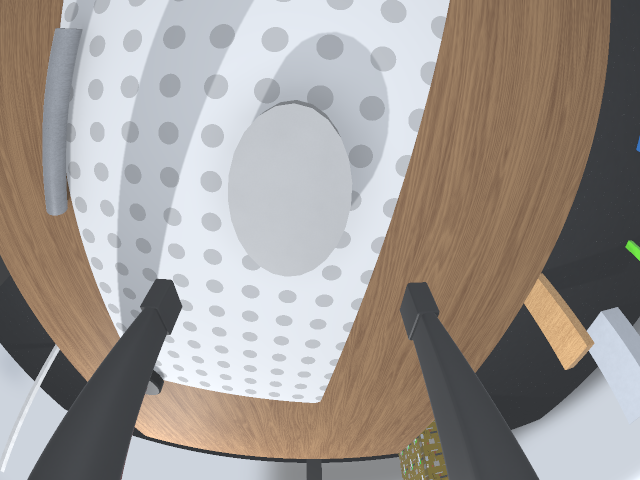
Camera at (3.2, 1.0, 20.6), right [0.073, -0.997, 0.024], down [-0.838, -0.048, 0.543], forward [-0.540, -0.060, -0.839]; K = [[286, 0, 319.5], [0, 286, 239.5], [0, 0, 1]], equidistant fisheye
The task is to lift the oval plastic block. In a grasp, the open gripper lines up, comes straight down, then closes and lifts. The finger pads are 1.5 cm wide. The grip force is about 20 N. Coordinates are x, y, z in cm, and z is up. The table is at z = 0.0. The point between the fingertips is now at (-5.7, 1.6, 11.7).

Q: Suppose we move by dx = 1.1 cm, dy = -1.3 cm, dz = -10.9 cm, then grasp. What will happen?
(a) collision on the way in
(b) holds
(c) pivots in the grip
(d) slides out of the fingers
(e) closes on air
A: a
